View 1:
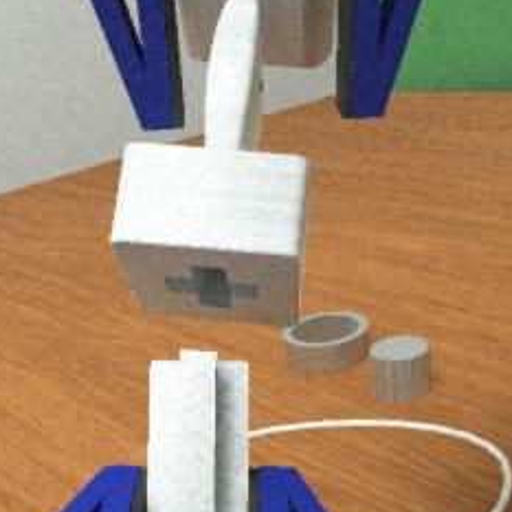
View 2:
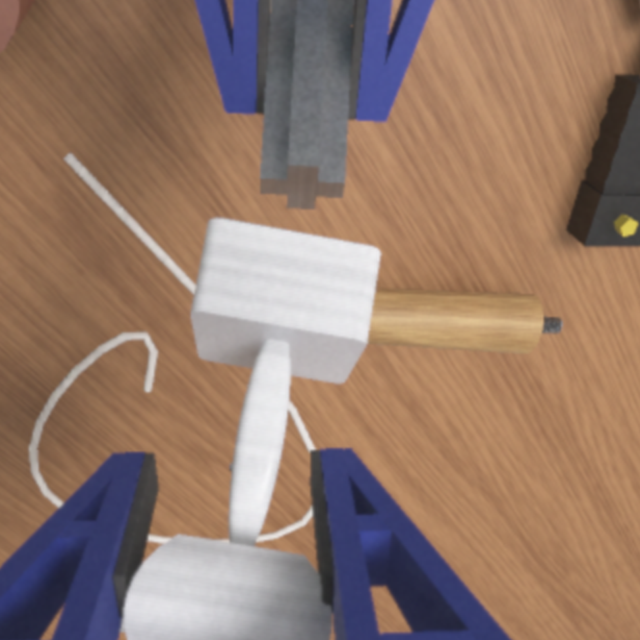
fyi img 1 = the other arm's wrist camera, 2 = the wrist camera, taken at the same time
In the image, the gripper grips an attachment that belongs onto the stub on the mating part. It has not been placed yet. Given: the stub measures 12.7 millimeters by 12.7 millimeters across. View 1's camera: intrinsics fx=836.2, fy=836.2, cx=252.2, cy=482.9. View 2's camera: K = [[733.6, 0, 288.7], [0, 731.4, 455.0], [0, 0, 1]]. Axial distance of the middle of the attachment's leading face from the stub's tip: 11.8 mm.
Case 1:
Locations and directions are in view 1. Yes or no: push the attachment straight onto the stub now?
No. Swing the attachment's tail end 6 degrees left, pivoting on its leading end. Twist it 3 degrees counterclockwise, as seen from its tail end. Shift the attachment 0.0013 m left and 0.0015 m closer to the camera. Then guide it straight on.
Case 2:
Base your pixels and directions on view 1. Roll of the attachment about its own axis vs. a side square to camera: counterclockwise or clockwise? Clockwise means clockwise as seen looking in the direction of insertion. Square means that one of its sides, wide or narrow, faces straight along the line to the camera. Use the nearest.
clockwise
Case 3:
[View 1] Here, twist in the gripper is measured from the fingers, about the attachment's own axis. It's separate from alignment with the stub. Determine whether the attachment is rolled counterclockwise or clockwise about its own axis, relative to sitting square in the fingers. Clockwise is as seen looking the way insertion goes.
clockwise
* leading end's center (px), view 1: [211, 288]
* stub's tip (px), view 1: [200, 367]
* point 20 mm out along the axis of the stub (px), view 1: [203, 227]
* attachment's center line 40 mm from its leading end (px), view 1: [245, 32]
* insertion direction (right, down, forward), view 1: [-0.01, 0.98, -0.18]
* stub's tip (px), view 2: [302, 188]
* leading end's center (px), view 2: [289, 266]
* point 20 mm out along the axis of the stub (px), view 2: [295, 314]
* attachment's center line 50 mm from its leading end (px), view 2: [232, 598]
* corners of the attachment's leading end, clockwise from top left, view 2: [207, 214], [383, 247], [355, 307], [213, 282]
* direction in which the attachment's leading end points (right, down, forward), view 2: [0.16, -0.97, 0.15]
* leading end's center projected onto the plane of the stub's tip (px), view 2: [293, 193]
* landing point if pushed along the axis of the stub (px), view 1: [210, 371]
